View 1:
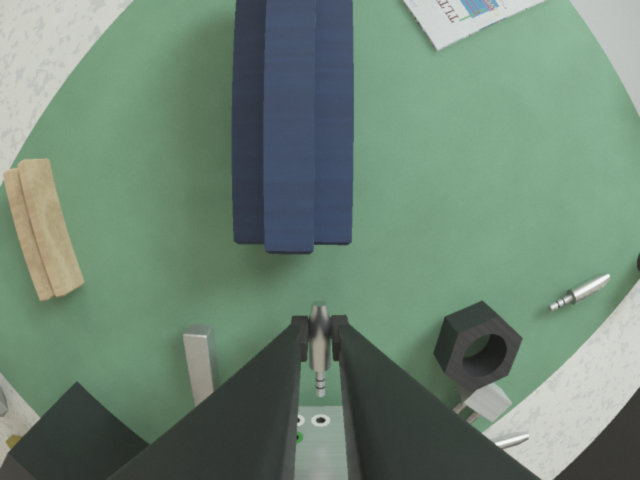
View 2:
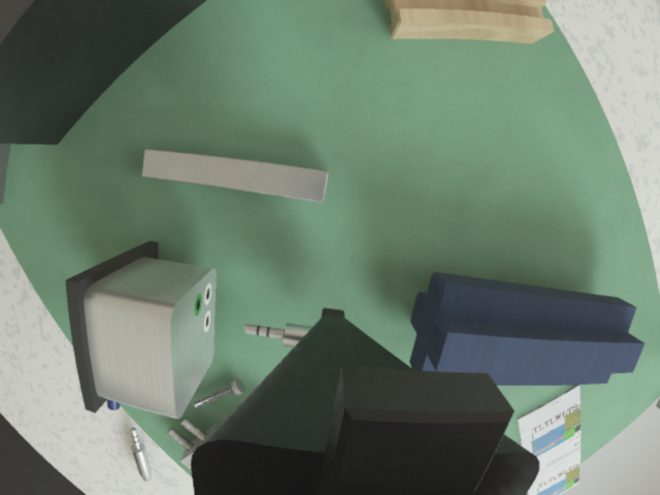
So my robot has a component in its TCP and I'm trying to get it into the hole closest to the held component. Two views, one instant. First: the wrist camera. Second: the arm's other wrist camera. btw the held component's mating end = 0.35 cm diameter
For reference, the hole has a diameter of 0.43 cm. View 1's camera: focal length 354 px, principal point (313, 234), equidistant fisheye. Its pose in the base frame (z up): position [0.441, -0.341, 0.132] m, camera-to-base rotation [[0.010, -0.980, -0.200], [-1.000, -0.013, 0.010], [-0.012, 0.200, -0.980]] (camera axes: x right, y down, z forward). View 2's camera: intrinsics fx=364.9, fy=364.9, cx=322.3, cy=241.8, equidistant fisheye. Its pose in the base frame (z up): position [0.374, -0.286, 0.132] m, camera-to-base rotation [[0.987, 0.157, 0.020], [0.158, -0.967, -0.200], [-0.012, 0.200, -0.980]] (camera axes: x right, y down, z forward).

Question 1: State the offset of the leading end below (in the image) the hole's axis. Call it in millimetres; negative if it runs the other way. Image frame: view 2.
0.2
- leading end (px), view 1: (320, 395)
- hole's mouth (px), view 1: (320, 420)
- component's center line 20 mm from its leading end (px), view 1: (319, 352)
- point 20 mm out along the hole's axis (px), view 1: (320, 382)
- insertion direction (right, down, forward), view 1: [0.02, 0.98, 0.20]
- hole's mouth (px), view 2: (207, 321)
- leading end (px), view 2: (245, 328)
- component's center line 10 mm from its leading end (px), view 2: (273, 332)
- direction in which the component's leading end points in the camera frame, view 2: [-0.99, -0.13, -0.01]
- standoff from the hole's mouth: 13.9 mm
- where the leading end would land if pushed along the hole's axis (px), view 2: (206, 321)
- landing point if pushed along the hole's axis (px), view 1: (320, 421)
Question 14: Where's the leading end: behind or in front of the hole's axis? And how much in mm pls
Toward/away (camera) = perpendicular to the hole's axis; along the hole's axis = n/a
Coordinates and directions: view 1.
0.5 mm in front
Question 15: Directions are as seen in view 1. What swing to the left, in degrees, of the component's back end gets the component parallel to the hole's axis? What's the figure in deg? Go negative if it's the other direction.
0
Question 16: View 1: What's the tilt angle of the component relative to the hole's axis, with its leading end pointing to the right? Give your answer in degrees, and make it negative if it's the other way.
0
